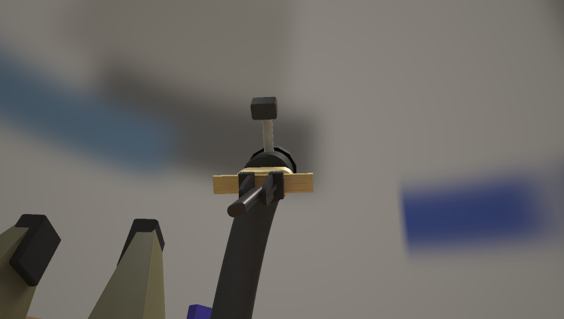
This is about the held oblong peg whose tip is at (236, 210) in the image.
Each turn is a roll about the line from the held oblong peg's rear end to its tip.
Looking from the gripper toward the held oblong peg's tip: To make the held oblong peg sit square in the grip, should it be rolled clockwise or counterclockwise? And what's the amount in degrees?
19° counterclockwise
